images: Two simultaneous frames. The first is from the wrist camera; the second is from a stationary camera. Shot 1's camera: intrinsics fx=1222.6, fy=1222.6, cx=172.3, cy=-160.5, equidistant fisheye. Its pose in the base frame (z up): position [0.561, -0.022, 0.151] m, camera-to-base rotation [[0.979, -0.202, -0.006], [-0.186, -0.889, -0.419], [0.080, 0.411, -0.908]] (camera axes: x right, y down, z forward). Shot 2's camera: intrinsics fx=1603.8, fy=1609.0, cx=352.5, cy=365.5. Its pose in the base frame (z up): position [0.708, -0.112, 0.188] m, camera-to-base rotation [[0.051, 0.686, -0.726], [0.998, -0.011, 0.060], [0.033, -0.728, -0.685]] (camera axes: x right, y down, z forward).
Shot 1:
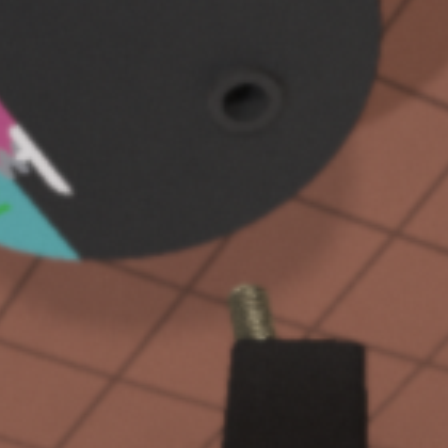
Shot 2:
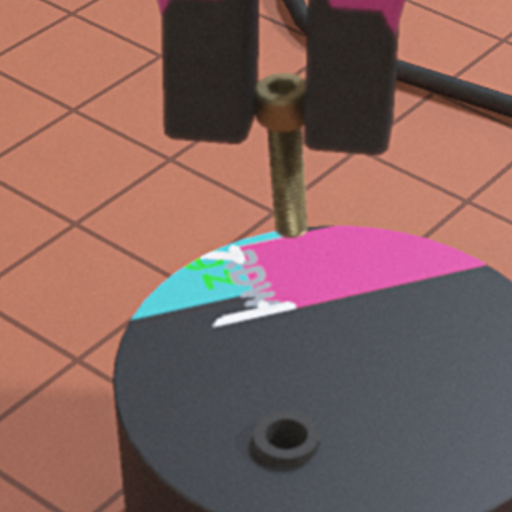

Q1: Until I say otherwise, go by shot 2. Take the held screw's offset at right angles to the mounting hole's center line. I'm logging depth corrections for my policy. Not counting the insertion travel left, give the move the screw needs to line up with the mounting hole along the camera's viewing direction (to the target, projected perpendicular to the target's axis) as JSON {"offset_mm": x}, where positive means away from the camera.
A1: {"offset_mm": -3.7}
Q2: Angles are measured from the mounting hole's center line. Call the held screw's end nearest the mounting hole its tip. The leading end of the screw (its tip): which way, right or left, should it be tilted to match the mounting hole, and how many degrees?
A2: Left, 3°
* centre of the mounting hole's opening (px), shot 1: (245, 102)
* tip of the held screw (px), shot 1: (247, 296)
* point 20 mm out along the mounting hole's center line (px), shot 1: (270, 218)
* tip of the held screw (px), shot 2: (291, 228)
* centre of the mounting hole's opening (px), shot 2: (286, 434)
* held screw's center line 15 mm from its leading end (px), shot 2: (284, 122)
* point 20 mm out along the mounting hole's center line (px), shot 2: (287, 318)
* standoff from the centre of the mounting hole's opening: 30.8 mm
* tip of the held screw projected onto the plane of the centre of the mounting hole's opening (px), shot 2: (289, 413)
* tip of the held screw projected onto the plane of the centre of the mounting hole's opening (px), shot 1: (213, 105)
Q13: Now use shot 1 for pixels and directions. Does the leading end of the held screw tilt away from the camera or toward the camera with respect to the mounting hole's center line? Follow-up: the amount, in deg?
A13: toward, 3 degrees
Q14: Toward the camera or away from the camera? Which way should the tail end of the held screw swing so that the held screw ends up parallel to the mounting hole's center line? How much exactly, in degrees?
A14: toward, 3 degrees
